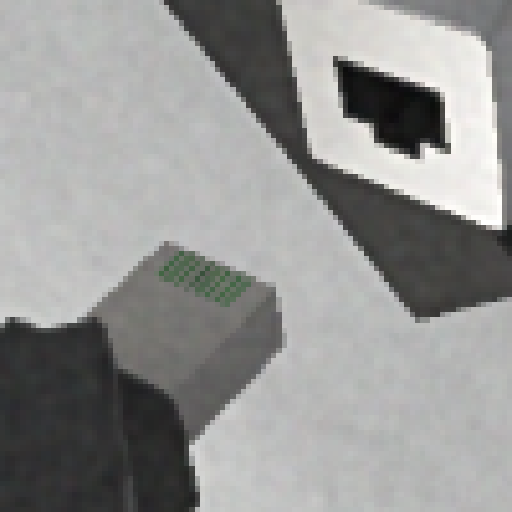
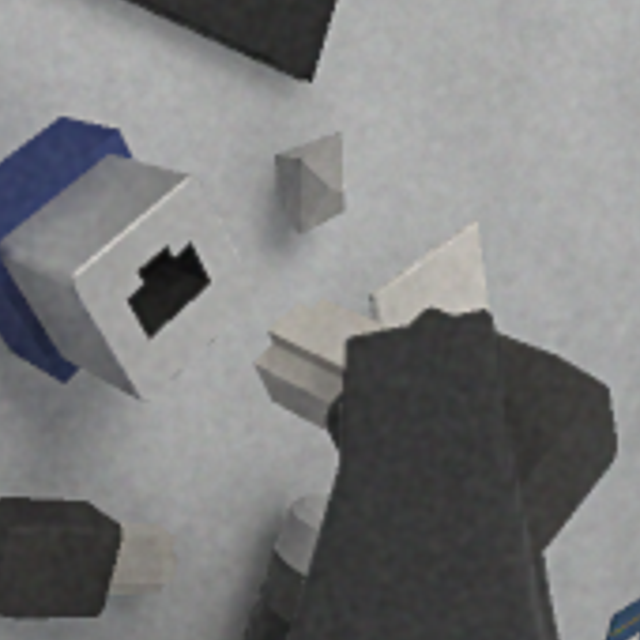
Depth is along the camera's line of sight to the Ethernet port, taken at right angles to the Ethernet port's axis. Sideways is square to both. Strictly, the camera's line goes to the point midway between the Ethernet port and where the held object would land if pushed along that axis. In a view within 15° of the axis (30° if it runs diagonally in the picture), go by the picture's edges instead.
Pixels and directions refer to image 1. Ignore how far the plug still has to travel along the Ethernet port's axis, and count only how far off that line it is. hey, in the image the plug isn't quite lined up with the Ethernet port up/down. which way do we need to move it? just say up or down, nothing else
up
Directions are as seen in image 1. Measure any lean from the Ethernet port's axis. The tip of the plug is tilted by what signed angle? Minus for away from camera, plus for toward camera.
-4.2°
